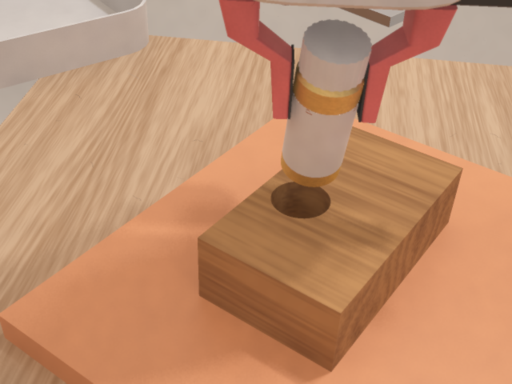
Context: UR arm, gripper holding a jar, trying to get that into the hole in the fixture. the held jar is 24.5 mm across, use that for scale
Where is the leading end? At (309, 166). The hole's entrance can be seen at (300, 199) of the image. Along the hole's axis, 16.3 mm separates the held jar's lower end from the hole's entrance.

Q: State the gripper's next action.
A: Swing the jar's top 4° to the left and 14° further from the camera, pivoting on its leading end. Shift the jar 2 mm to the left and 1 mm nearer to the camera. Then guide it straight in.
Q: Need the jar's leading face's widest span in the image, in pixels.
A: 50
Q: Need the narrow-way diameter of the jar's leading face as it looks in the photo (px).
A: 37
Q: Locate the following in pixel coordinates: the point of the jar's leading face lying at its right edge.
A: (334, 170)
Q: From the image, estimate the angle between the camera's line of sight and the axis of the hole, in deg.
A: 52
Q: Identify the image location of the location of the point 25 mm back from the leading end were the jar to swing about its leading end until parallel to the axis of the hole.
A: (315, 113)
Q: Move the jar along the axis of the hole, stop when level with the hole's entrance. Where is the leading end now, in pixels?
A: (306, 198)
